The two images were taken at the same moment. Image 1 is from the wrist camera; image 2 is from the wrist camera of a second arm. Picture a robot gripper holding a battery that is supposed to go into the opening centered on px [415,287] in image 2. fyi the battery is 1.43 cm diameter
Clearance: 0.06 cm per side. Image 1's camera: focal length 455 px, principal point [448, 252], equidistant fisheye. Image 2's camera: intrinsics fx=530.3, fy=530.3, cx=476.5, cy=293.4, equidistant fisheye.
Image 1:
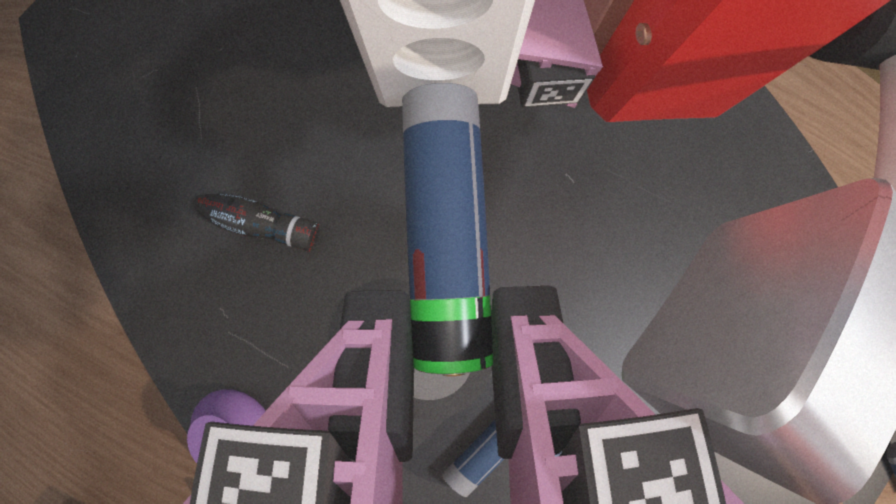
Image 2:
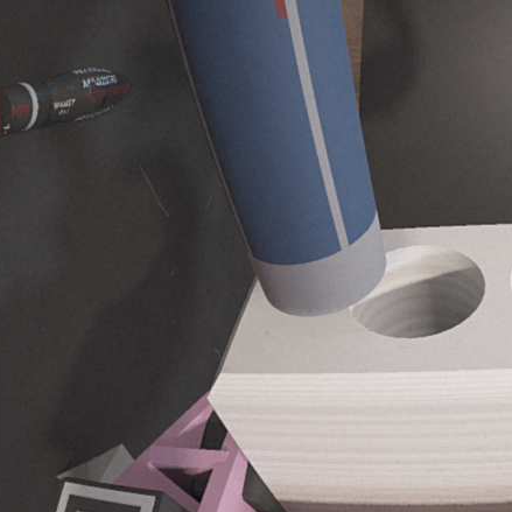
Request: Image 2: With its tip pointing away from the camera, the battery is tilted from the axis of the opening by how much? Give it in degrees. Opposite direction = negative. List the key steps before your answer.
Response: If it were straight, the battery would be seen about 53° from end-on
It's seen about 52° from end-on
Its rear end leans 53 - 52 = 1° nearer to the camera, so its tip points further from the camera
So: 1

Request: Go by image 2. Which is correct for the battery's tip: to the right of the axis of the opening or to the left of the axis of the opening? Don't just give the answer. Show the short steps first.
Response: Tip at [324, 273], opening at [415, 287]
Gap along the axis ≈ 2.5 mm
Pushed straight in, it lands at [329, 290]
Its miss has a component of 85.0 px to the left
Scale that way ≈ 8.82 px/mm
Offset = 85.0 / 8.82 = 9.6 mm
So: left
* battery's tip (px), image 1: [439, 96]
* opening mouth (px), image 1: [439, 60]
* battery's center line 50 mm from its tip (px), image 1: [453, 366]
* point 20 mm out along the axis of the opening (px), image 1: [441, 172]
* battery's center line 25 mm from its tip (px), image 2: [266, 57]
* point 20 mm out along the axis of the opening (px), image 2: [392, 120]
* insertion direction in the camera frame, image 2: [0.04, 0.74, 0.67]
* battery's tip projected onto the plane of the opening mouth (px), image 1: [439, 85]
